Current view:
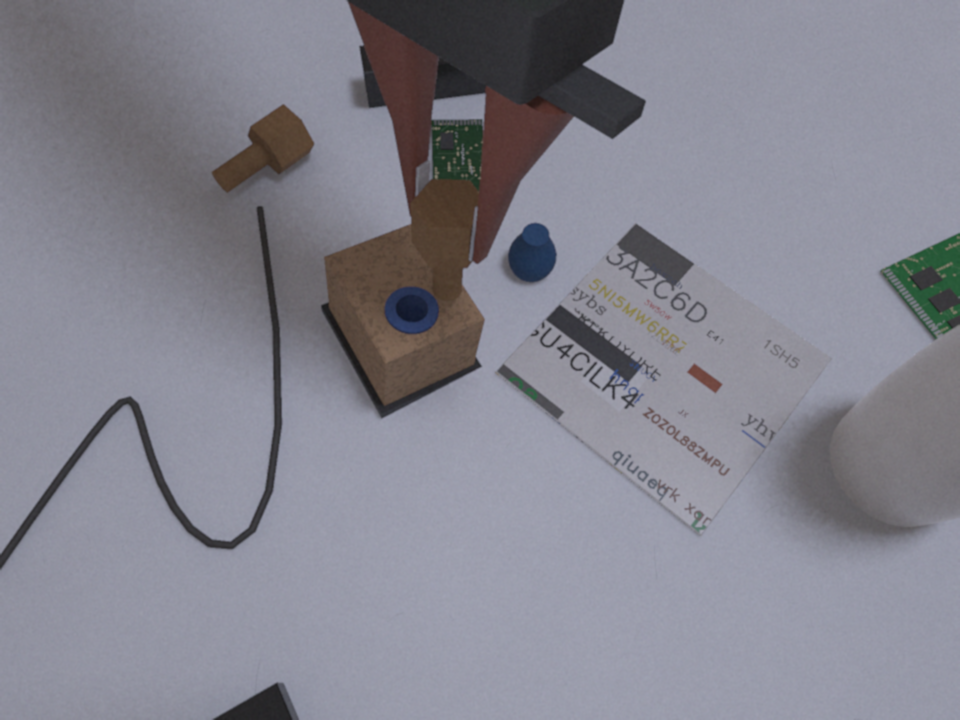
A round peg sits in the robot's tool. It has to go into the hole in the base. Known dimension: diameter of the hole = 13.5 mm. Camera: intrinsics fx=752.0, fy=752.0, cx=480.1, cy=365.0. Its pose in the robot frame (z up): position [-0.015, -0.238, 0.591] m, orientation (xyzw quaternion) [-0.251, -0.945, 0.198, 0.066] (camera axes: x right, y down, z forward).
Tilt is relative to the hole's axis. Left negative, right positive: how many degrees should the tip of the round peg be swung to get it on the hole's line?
-4°
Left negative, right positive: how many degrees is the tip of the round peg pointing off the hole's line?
4°
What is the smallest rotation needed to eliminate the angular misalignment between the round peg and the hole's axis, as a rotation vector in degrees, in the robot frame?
[-6, -1, -1]
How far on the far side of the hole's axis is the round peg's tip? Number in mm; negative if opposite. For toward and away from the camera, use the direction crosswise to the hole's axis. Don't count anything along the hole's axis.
9.4
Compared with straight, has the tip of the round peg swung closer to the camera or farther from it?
closer
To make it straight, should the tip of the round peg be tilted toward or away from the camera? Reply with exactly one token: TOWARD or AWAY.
AWAY
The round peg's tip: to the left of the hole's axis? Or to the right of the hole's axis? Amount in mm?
right, 13.5 mm
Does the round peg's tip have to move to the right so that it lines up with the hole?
no
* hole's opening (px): [411, 308]
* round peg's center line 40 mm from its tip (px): [449, 222]
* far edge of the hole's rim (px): [413, 294]
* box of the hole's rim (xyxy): [395, 294, 428, 322]
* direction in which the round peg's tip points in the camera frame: [-0.06, 0.54, 0.84]
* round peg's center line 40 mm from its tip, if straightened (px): [456, 229]
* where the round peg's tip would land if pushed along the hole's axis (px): [446, 293]
